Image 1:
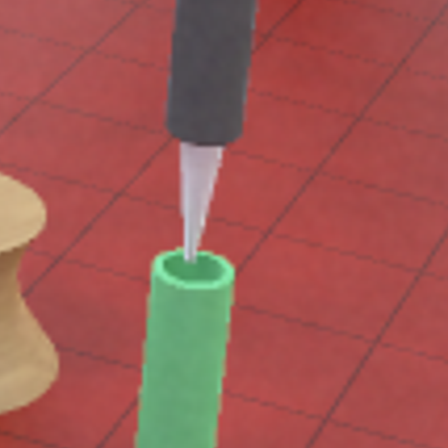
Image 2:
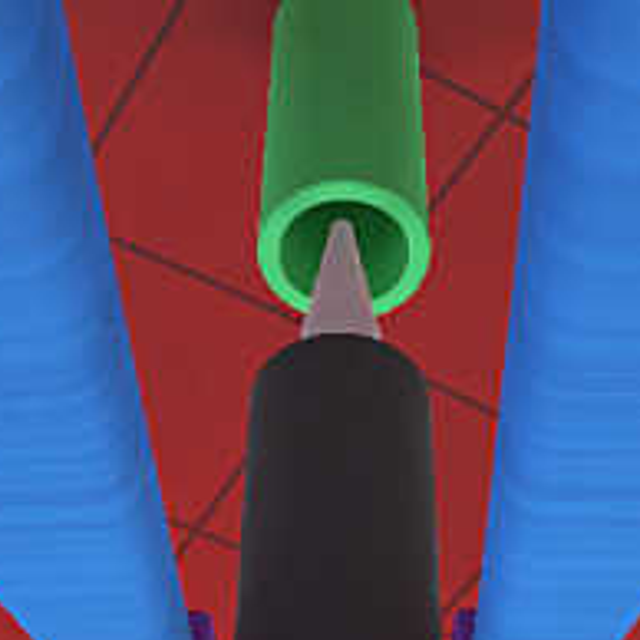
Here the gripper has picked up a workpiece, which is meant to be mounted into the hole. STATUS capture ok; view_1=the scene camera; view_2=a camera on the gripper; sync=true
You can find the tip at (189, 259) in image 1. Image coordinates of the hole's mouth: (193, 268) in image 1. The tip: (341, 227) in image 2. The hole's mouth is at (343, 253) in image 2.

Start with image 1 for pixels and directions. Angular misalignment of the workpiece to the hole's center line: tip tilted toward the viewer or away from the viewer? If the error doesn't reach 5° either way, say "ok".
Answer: ok
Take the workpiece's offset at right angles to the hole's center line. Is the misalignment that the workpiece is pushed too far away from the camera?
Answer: Yes
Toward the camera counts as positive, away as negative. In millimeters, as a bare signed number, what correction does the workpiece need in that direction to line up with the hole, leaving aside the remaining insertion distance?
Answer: 3.5
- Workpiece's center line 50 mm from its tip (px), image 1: (211, 49)
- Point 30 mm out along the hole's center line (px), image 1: (206, 144)
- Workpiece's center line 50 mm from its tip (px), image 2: (339, 526)
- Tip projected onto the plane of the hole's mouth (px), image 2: (341, 226)
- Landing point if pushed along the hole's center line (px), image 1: (189, 260)
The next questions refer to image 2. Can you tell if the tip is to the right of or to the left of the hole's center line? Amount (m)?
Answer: Left, 0.0003 m
